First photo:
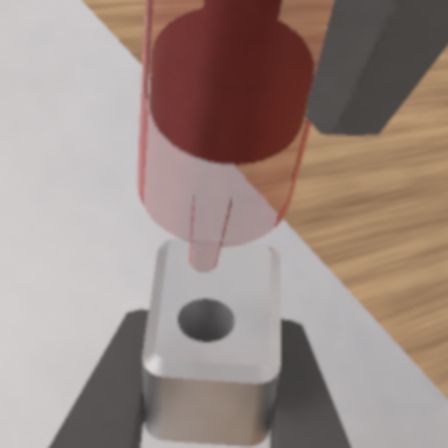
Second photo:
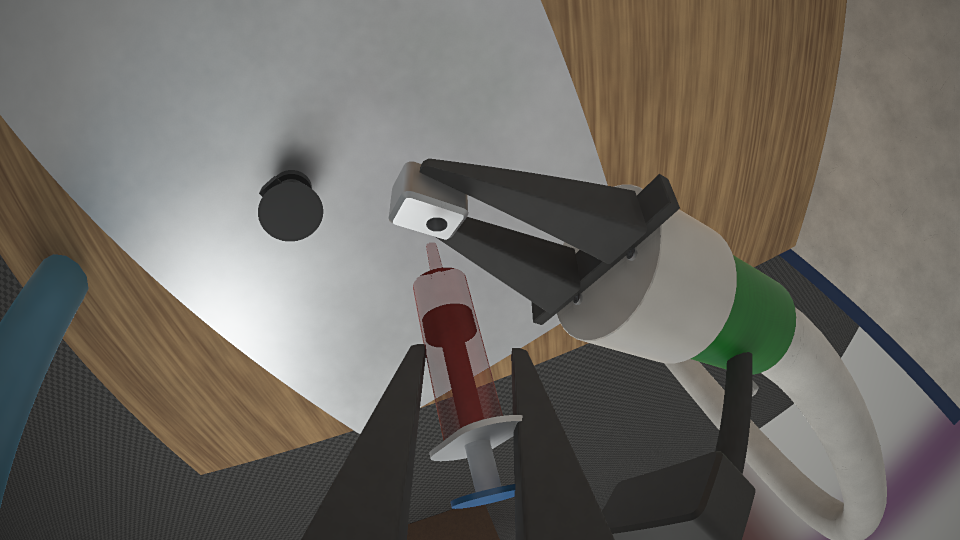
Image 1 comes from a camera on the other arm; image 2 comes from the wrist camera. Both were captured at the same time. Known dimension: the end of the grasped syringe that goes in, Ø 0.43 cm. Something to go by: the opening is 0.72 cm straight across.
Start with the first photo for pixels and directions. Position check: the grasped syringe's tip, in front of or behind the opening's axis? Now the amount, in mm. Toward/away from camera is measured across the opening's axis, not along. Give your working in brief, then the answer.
The first photo: tip at (203, 260), opening at (206, 320)
The second photo: tip at (431, 245), opening at (436, 224)
Let g be the gap along the axis, d the offset away from the first photo's camera, and s the offset to the right in the first photo
s ≈ -0.8 mm
In the first photo it looks 7.0 mm out along the axis: 0.64 g + 0.76 d = 7.0
In the second photo it looks 6.8 mm out along the axis: 0.74 g - 0.25 d - 0.62 s = 6.8
Solving: g = 9.1 mm, d = 1.6 mm
Answer: 1.6 mm behind

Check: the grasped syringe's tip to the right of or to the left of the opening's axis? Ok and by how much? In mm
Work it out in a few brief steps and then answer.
Tip at (203, 260), opening at (206, 320)
Gap along the axis ≈ 9.1 mm
Pushed straight in, it lands at (200, 310)
Its miss has a component of 6.0 px to the left
Scale that way ≈ 8.01 px/mm
Offset = 6.0 / 8.01 = 0.7 mm
Answer: 0.7 mm left

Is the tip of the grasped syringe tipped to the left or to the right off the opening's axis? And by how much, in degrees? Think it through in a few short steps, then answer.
Tip at (203, 260)
30 mm back along its center line: (230, 81)
If it were straight, that would be at (213, 44)
The difference has a component of 18.2 px to the right
At about 10.59 px/mm, that's 18.2 / 10.59 = 1.7 mm
Its tail end leans asin(1.7 / 30) = 3° that way, so its tip points to the left
Answer: 3 deg left

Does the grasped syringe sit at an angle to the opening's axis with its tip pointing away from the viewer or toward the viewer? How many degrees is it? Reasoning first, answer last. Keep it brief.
If it were straight, the grasped syringe would be seen about 44° from end-on
It's seen about 34° from end-on
Its tail end leans 44 - 34 = 10° toward the viewer, so its tip points away from the viewer
Answer: 10 deg away
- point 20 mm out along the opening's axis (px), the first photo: (212, 201)
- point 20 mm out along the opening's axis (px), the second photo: (436, 273)
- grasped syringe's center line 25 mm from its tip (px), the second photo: (446, 311)
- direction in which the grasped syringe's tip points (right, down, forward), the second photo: [-0.23, -0.80, 0.55]
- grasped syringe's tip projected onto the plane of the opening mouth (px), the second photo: (431, 224)

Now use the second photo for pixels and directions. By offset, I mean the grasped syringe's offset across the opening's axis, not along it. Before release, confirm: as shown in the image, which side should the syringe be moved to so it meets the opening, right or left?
Right

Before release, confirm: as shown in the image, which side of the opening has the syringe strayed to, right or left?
Left

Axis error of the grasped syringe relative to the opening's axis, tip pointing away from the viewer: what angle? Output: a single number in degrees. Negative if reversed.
-1

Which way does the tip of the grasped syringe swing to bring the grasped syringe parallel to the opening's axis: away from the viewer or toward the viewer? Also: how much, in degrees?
1 deg away
